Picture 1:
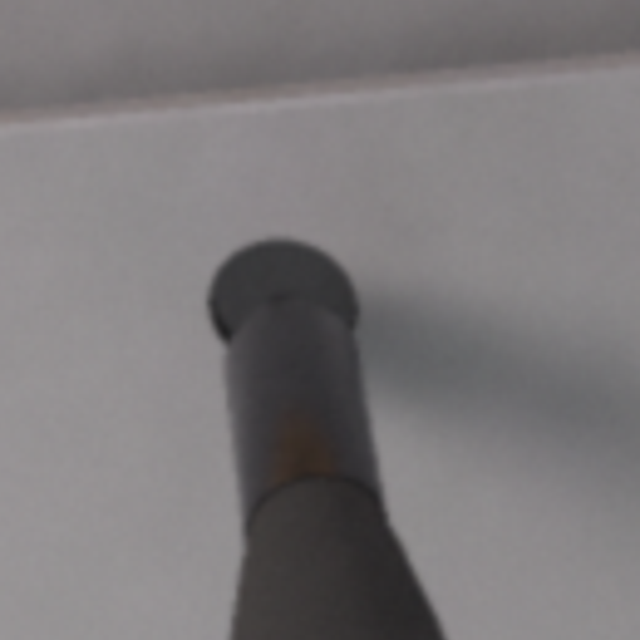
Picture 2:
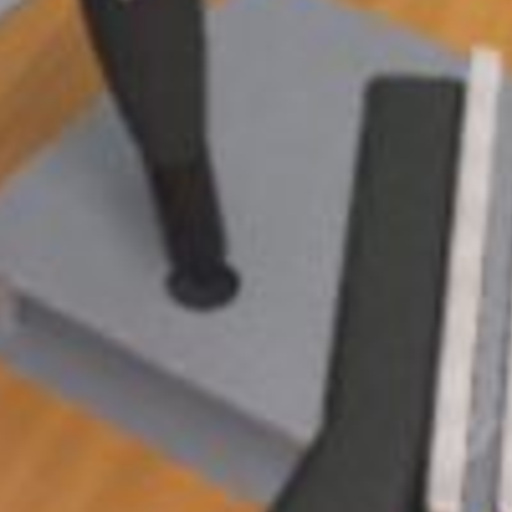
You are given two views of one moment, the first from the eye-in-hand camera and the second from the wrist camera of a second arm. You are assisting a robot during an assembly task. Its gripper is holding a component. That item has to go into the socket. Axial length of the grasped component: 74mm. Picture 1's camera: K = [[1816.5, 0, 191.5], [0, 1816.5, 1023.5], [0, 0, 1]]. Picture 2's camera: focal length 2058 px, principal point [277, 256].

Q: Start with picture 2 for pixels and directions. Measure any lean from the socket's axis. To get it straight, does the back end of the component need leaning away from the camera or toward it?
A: Toward the camera

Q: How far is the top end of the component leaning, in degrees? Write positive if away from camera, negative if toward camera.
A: +8°

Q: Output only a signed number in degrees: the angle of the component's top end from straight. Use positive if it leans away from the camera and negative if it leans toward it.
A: 8

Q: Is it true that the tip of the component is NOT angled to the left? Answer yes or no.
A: yes

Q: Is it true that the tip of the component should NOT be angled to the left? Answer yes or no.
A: no

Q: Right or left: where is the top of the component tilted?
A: left
